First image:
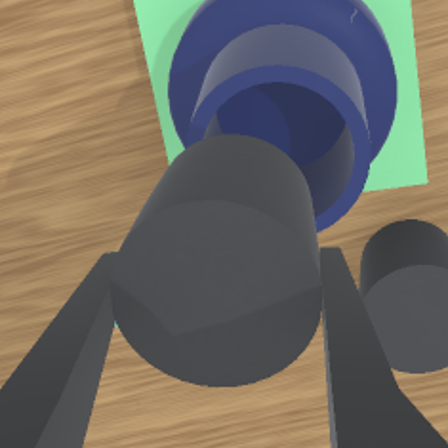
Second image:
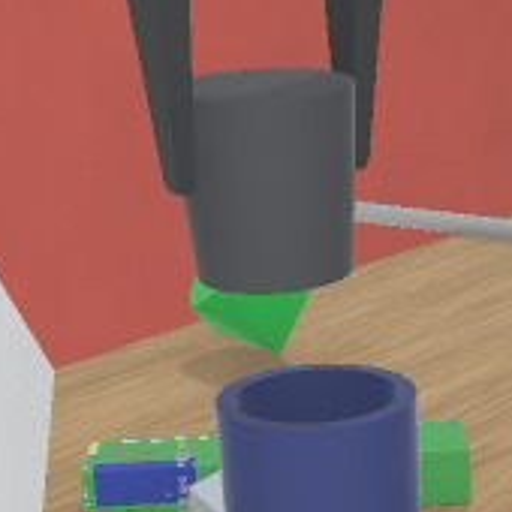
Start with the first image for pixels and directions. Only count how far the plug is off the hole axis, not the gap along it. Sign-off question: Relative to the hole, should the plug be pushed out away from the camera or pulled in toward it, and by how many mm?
In toward the camera, 1.3 mm

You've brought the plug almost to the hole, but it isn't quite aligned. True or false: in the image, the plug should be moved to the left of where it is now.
False
